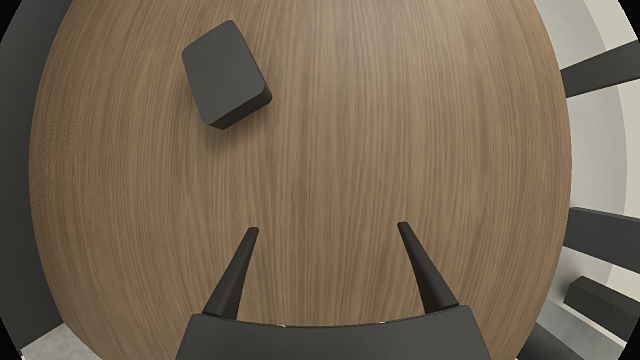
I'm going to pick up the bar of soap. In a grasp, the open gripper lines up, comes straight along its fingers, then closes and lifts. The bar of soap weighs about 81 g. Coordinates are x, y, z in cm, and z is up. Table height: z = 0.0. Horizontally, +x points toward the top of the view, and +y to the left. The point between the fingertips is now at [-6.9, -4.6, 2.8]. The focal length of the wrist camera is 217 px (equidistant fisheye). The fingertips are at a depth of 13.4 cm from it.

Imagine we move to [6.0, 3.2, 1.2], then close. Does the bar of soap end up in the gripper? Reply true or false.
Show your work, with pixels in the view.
Open fingertips: [185, 68] and [283, 48]
Their height above the table: 1.2 cm
Way in: clear.
The fingers overlap it by 1.5 cm from their tips.
Width at the pads: 5.6 cm
Once gripped, the pads press on it about 15° from head-on.
Weight: about 81 g
Center of mass: [223, 72]
The pads can hold that.
Answer: true

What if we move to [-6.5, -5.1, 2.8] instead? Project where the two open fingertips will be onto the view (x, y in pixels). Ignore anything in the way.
[265, 223] and [404, 218]

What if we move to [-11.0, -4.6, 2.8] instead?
[263, 284] and [391, 280]

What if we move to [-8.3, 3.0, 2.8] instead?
[171, 237] and [279, 244]
